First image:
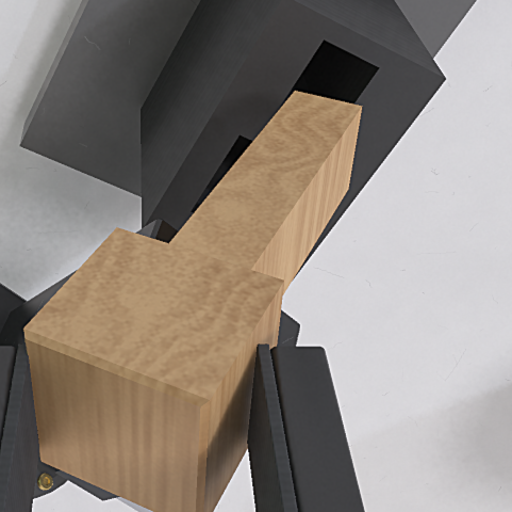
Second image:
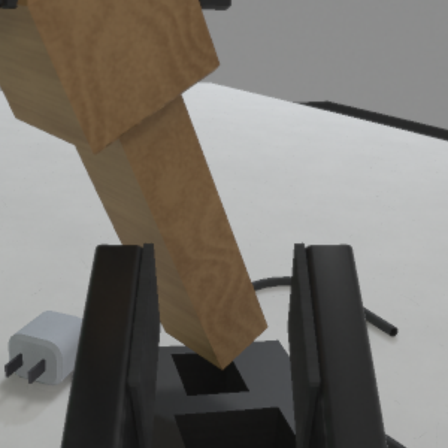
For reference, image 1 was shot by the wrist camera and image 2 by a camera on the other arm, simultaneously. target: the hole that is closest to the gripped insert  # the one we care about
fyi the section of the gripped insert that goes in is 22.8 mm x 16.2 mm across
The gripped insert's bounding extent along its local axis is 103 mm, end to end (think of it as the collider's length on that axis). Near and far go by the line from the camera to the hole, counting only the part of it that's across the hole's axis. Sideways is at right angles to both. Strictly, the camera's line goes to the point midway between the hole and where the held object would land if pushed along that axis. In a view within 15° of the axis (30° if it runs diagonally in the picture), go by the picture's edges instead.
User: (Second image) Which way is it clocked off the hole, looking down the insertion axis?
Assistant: Counterclockwise
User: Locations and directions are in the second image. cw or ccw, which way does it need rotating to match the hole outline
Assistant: cw
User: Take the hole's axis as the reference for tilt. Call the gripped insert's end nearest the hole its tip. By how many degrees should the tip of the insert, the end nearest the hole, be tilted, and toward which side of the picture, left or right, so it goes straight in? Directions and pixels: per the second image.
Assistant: 19° to the left
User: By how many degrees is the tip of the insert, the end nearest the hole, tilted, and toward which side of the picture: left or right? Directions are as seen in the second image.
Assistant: 19° to the right
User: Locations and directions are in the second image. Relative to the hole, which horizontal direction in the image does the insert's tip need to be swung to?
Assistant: Left
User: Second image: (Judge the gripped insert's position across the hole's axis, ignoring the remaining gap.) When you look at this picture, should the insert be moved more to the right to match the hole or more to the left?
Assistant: left
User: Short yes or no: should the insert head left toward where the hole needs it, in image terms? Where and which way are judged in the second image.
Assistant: Yes
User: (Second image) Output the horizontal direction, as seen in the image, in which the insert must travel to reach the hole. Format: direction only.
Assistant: left
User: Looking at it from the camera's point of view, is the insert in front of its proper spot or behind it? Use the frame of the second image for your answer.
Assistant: front
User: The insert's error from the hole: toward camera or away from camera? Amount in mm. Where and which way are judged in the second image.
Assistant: Toward camera, 5 mm.
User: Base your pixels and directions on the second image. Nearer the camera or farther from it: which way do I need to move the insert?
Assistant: Farther from it.
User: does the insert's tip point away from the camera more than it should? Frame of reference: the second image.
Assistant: yes
